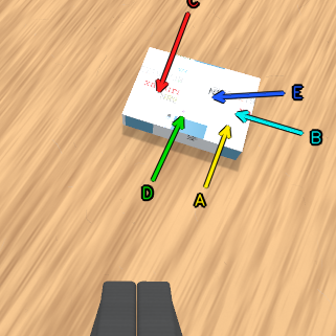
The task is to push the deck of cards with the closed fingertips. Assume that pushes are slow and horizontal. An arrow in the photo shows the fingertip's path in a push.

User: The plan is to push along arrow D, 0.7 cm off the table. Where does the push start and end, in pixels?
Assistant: From (153, 179) to (181, 118)

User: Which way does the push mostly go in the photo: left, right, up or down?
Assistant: up

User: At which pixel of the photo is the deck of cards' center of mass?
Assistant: (191, 101)

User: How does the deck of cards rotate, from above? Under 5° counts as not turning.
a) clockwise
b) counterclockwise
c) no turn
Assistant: c
